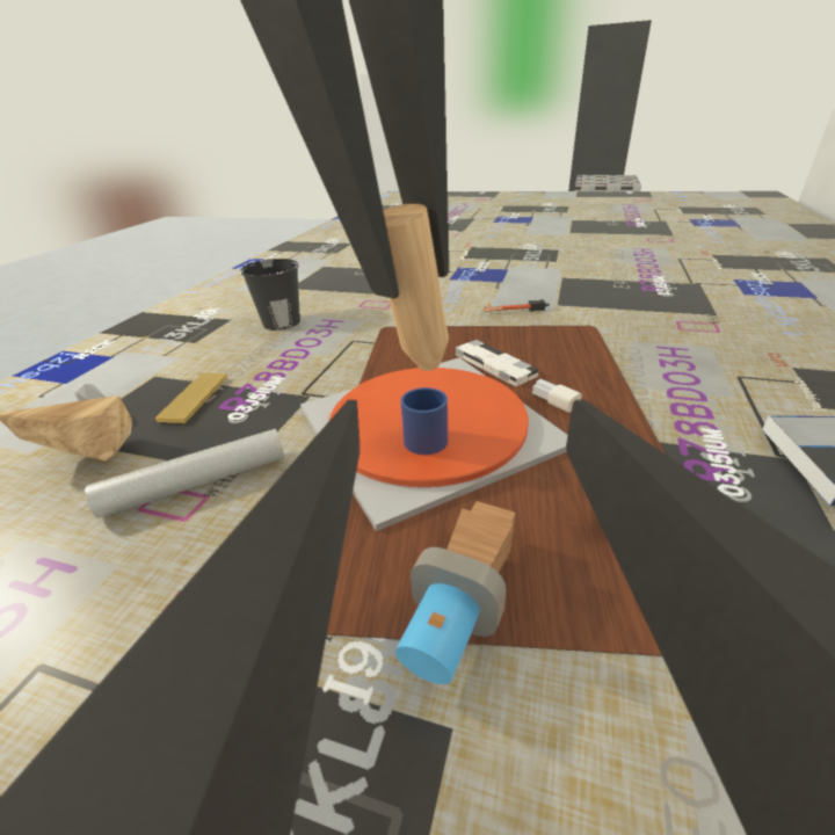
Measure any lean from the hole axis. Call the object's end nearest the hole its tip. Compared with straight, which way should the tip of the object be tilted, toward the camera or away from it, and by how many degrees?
Toward the camera, 8.1°
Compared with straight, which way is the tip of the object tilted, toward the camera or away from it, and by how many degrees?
Away from the camera, 8.1°
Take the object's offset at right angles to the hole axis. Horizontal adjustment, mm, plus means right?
-3.8 mm
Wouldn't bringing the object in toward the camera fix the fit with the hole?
No
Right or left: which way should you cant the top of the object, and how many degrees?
Right, 8.2 degrees
